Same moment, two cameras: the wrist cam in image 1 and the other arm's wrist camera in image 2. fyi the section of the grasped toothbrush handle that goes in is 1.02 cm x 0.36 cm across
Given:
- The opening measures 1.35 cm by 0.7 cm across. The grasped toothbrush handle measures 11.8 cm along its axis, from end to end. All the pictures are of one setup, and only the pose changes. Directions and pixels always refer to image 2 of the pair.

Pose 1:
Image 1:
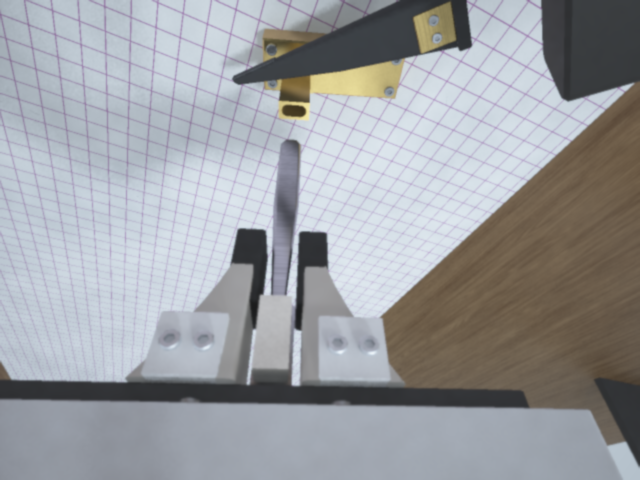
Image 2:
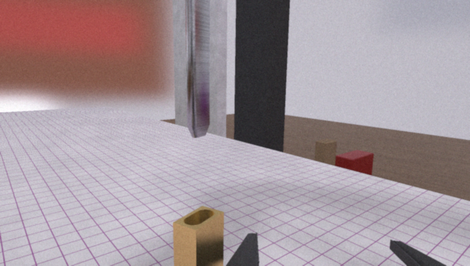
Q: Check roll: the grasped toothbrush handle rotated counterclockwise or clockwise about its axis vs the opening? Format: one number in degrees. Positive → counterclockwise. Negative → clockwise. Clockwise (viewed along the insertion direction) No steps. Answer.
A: 0

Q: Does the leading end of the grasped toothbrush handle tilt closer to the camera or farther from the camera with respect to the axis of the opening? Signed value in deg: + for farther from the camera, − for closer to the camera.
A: 0

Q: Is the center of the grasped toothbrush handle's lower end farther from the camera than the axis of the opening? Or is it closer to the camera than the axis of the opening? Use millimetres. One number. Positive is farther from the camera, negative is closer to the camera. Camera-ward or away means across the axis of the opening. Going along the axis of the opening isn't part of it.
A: 0.0

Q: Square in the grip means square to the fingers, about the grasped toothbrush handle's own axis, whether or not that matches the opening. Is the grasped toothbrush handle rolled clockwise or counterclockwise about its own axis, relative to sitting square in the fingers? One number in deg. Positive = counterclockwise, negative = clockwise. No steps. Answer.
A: 0

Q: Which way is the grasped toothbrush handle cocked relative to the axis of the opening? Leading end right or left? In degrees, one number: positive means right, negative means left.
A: 0

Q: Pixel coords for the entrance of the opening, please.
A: [199, 216]

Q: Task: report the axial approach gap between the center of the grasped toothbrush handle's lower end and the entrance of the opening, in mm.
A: 29.5 mm

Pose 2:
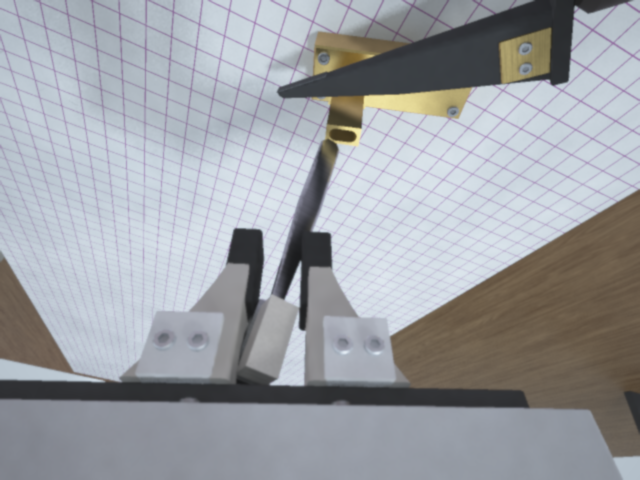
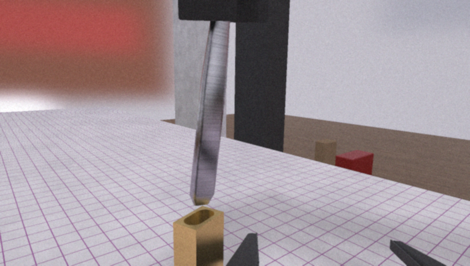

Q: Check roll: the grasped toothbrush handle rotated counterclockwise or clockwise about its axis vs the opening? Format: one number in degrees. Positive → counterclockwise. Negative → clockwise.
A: -24

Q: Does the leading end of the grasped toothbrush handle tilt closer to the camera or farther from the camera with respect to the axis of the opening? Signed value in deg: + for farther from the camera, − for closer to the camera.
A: -3

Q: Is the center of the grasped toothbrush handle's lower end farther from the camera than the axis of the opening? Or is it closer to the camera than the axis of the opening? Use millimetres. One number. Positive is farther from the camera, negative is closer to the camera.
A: 5.7

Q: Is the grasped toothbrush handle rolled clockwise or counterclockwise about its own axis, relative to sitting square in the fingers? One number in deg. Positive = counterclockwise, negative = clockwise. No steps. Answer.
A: -24

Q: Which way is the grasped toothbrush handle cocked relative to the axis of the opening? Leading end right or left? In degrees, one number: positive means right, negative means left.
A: -6

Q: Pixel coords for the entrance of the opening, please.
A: [199, 216]

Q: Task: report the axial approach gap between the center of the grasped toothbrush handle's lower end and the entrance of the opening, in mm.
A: 2.4 mm

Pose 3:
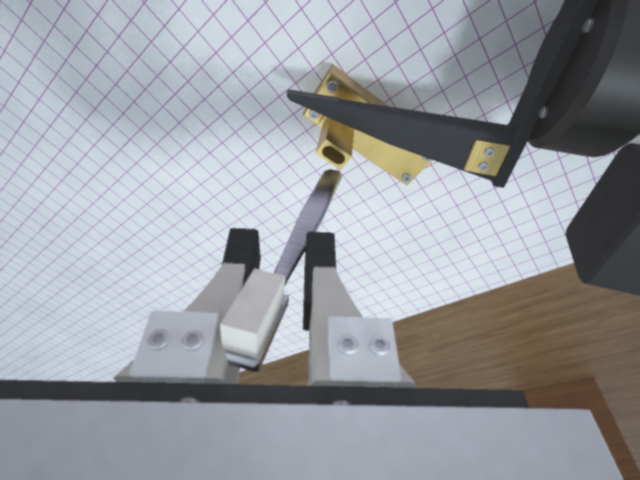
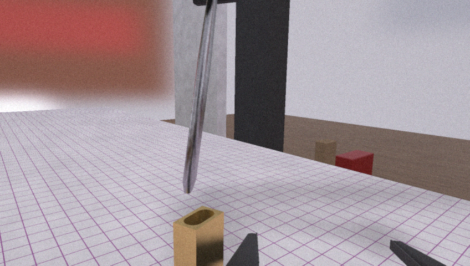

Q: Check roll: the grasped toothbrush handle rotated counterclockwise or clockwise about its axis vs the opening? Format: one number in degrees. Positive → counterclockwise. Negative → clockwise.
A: 29

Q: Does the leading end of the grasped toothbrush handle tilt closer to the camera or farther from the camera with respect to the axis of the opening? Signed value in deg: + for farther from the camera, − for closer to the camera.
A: -7

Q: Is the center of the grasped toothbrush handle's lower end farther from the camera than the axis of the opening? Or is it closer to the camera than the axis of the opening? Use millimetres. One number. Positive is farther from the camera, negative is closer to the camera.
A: -0.9

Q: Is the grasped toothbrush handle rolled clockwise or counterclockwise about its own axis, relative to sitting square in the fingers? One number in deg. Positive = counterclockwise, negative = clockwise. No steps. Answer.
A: -2

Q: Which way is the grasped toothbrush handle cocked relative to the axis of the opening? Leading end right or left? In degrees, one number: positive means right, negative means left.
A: -8

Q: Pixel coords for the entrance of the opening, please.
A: [199, 216]

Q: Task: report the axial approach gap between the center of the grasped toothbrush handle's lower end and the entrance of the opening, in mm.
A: 10.2 mm

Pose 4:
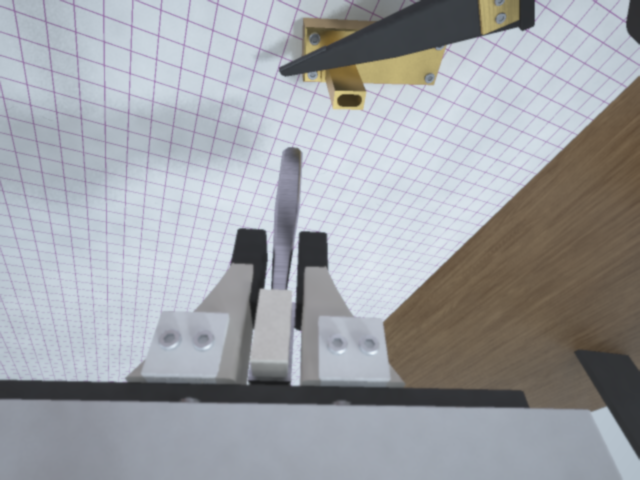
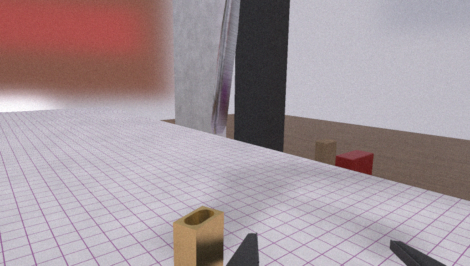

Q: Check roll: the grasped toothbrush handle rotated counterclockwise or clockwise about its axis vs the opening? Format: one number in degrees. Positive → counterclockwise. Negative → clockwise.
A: 0

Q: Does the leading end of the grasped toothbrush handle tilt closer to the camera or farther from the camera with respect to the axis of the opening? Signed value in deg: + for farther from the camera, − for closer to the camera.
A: -3

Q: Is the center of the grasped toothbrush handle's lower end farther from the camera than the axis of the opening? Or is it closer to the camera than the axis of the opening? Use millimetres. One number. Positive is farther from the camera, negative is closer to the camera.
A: 32.6

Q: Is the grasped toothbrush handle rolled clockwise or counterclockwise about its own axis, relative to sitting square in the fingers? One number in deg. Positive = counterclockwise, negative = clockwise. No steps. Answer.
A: 0

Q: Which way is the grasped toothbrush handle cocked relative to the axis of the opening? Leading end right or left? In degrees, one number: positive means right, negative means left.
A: -6

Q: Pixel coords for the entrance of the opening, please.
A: [199, 216]

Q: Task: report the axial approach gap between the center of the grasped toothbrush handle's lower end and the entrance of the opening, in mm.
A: 24.4 mm

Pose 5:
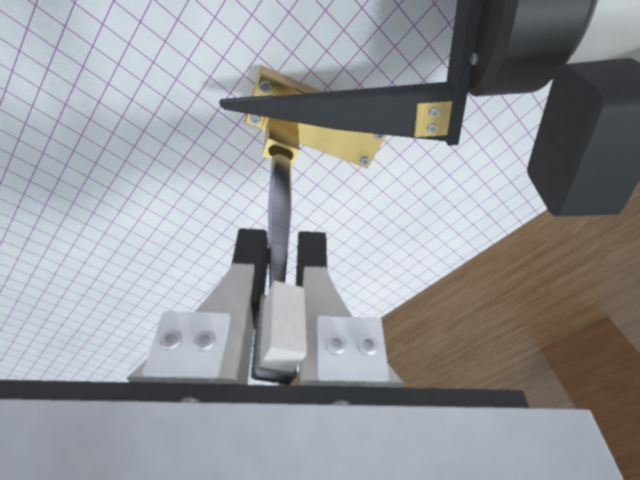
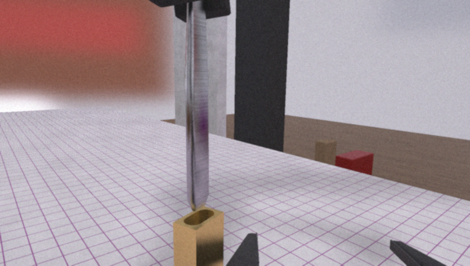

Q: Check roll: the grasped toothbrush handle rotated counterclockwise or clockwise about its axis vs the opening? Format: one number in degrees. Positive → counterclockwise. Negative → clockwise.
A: 0

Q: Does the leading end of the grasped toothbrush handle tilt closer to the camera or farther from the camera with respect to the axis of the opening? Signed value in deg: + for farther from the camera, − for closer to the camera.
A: 0

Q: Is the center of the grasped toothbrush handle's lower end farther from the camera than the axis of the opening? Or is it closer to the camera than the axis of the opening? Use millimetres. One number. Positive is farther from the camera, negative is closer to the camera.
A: -0.4

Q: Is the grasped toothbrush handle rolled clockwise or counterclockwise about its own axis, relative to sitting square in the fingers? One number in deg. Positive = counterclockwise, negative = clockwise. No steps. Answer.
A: -19

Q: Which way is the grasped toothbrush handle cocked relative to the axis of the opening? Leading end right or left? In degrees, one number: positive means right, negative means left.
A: 0

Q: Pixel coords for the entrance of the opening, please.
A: [199, 216]

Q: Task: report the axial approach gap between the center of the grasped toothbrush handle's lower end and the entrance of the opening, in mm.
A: 3.7 mm

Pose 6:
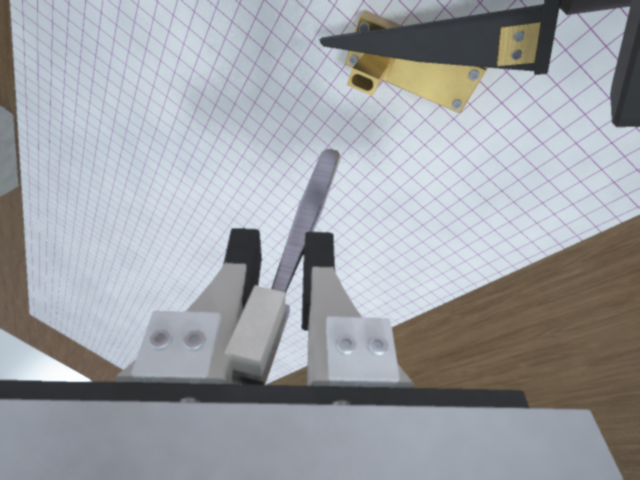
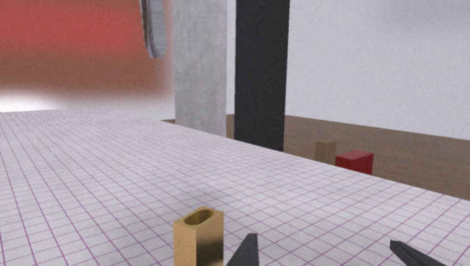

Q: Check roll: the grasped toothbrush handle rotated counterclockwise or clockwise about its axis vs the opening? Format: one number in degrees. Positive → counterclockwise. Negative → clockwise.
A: 11

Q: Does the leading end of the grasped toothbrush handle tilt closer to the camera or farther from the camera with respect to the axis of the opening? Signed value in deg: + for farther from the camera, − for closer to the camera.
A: 4

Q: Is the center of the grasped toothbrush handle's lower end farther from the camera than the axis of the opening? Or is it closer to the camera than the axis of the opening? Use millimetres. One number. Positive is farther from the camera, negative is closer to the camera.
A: 7.0

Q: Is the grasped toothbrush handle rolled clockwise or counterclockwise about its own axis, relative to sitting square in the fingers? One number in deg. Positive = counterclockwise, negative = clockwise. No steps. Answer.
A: 0

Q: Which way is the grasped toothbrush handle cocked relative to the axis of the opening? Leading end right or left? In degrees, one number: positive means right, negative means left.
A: 4

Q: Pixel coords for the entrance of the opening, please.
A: [199, 216]

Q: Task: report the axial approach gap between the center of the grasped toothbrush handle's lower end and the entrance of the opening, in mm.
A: 55.7 mm
